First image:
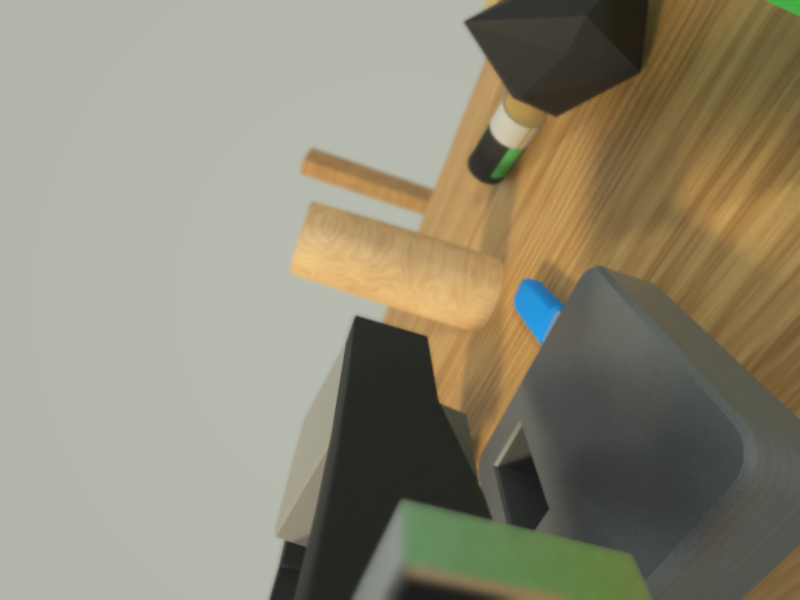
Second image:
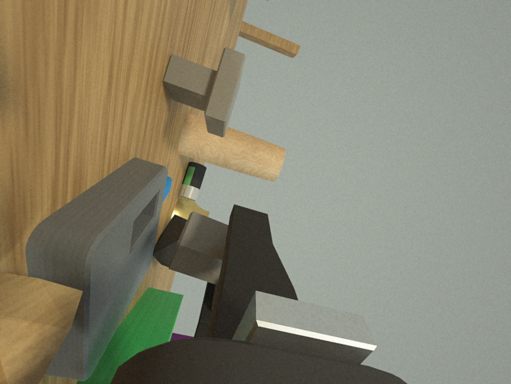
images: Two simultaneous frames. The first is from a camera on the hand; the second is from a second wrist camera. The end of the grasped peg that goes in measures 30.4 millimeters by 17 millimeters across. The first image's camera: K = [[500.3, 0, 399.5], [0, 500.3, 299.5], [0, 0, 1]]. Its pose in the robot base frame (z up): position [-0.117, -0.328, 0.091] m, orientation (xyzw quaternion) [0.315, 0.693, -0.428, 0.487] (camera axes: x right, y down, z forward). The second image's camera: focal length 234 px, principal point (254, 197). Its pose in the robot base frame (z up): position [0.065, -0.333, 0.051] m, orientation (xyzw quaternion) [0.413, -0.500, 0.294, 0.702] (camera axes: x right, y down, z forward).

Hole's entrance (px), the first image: (517, 484)
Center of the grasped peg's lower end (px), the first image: (460, 472)
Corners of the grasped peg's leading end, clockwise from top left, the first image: (468, 421), (481, 495), (452, 531), (444, 453)
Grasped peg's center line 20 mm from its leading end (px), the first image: (397, 447)
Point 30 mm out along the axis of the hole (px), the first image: (423, 460)
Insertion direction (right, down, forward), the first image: [0.95, 0.29, 0.16]
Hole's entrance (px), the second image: (146, 219)
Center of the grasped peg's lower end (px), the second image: (180, 237)
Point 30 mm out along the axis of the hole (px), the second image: (200, 233)
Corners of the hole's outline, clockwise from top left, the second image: (159, 190), (154, 217), (130, 252), (134, 221)
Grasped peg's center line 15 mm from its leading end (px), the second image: (206, 246)
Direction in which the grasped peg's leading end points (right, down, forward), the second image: [-0.89, -0.39, -0.23]
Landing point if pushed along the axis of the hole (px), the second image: (142, 227)
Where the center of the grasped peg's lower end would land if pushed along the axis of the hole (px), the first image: (524, 488)
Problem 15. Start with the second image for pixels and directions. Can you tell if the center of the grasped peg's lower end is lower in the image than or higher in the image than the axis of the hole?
Lower
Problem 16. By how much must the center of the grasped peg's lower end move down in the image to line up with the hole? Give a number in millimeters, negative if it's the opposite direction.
-4.6
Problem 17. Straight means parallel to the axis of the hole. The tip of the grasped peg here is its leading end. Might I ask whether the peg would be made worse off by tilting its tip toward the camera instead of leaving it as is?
Yes
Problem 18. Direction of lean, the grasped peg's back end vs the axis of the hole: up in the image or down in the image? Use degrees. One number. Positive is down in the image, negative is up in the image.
+6
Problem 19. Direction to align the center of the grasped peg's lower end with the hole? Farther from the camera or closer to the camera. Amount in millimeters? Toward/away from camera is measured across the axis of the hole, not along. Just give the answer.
1.2 mm farther
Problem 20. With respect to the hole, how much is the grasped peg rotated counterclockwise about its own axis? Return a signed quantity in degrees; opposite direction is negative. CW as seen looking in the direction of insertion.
0
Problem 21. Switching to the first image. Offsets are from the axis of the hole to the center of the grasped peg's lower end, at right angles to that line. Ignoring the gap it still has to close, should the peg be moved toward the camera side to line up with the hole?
No
